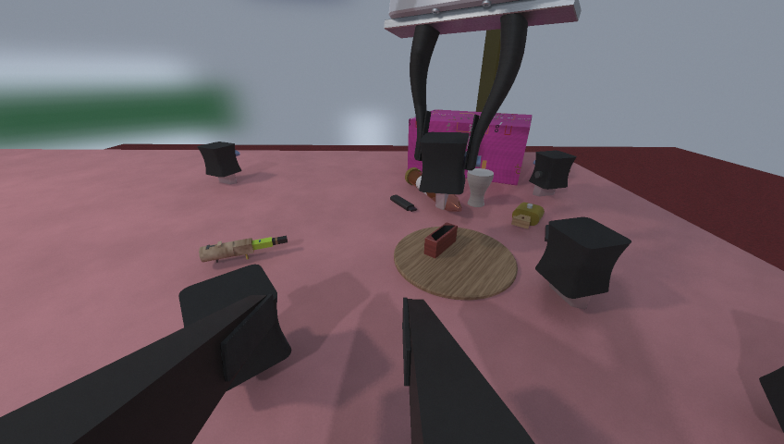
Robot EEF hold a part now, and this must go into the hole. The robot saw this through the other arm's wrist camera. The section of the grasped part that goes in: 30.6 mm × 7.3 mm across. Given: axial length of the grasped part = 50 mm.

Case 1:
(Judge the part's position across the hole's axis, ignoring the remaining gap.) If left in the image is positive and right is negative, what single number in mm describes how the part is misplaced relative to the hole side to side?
+2 mm
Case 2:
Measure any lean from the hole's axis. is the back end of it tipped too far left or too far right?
left
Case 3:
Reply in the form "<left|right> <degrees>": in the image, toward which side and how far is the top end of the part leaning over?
left 2
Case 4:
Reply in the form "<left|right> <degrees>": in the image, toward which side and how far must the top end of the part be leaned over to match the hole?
right 2
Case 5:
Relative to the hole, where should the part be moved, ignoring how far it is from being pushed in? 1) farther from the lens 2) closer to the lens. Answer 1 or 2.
2
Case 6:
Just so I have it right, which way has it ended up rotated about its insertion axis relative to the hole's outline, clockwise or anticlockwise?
Anticlockwise
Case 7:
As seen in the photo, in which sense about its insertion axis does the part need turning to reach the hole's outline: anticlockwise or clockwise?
clockwise
